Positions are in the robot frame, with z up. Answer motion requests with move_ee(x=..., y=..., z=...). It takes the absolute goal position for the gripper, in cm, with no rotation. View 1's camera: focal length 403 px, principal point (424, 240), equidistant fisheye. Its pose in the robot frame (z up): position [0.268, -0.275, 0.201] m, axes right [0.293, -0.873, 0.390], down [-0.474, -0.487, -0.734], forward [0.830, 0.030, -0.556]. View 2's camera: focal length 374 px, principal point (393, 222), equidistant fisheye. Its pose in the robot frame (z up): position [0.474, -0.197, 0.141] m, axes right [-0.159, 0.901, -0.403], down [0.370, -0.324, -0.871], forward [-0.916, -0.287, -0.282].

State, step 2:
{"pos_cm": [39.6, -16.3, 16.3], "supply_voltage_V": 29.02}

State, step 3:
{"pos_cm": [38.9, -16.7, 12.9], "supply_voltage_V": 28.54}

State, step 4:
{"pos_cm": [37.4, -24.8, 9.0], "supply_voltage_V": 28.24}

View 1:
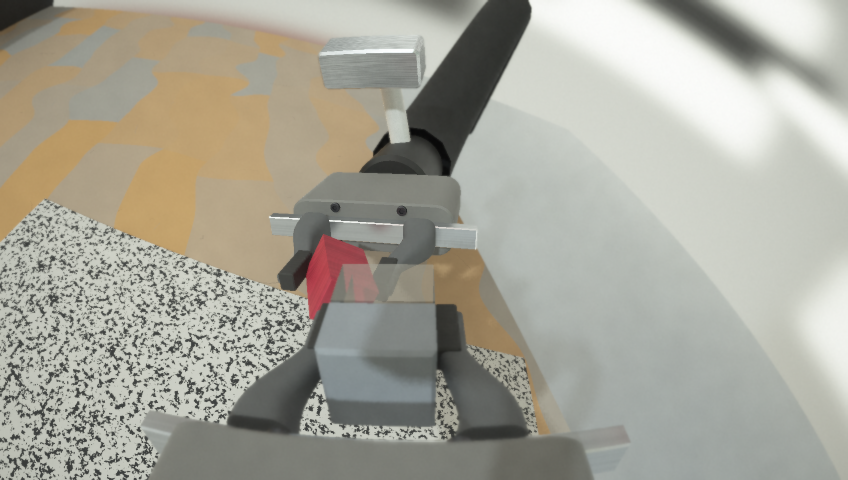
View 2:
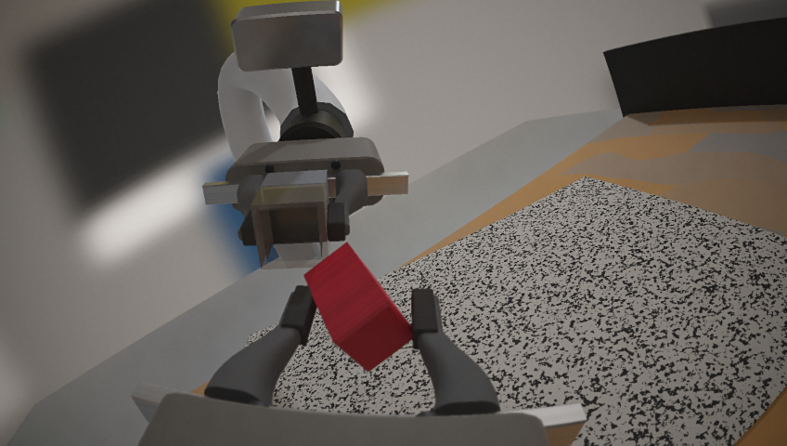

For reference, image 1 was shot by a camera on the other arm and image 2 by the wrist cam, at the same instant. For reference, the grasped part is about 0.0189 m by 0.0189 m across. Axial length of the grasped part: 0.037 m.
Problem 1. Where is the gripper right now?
[37.4, -24.8, 9.0]
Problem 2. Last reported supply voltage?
28.24 V
